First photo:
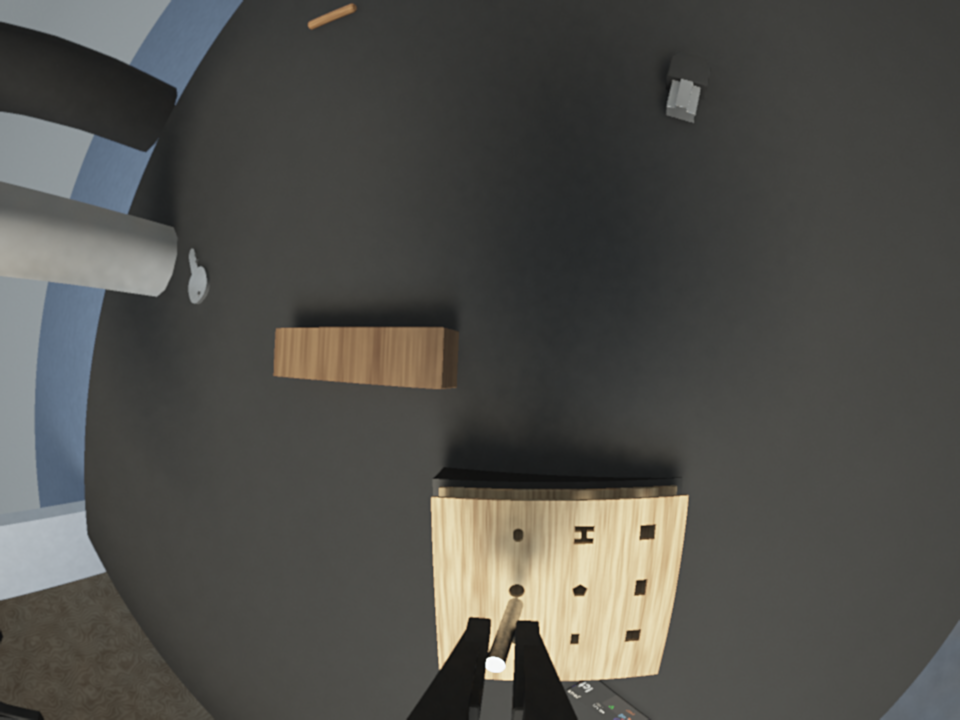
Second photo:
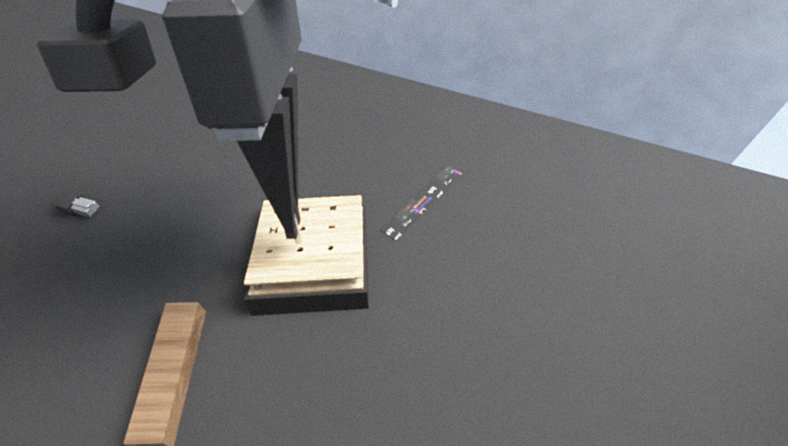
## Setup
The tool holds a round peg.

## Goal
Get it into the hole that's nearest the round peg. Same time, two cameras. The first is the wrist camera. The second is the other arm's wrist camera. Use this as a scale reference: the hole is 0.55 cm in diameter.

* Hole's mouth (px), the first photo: x=516, y=590
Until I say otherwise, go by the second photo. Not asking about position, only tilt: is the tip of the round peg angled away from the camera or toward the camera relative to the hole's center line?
Away
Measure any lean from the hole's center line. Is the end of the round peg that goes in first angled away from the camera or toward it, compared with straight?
away
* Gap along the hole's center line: 7.9 mm
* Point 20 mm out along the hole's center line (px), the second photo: x=294, y=228
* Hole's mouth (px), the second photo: x=299, y=249
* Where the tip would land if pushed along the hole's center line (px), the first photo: x=516, y=592
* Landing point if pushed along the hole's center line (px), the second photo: x=300, y=249
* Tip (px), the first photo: x=515, y=604
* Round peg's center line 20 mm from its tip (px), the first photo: x=503, y=639
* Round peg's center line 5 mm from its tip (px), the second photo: x=297, y=237
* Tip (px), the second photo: x=298, y=241
